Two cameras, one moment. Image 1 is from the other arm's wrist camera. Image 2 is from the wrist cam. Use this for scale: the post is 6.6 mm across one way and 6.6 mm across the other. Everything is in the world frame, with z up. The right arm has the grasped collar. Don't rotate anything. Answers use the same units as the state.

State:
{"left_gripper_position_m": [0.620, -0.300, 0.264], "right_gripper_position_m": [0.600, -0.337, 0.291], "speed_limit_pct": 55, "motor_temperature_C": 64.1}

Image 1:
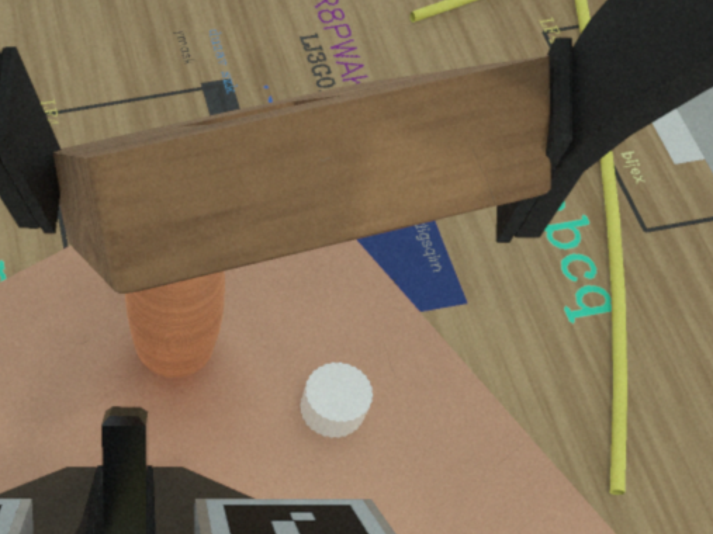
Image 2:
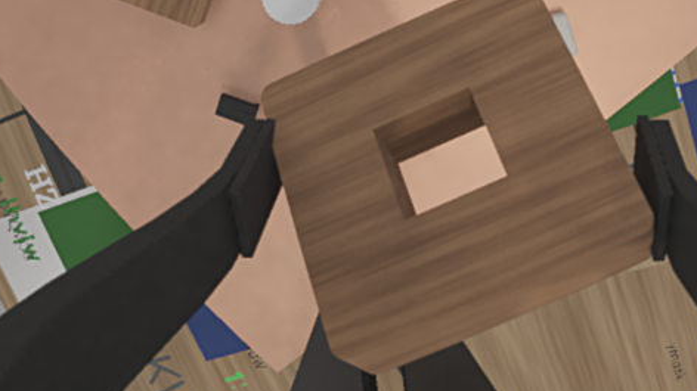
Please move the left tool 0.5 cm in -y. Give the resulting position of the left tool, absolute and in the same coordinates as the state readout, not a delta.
[0.620, -0.305, 0.264]
